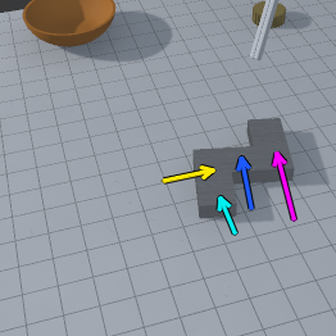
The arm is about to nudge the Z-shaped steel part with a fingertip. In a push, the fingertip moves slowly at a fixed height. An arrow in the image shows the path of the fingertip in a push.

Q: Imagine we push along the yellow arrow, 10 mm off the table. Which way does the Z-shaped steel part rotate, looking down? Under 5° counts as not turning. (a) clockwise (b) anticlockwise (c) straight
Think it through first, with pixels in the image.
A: The push goes from [164, 180] to [212, 170].
In the image, it goes mostly right.
The center of mass is at [242, 164].
The push's line passes through the center of mass.
Pushing right, through the center of mass, slides it with almost no turn.
Answer: c
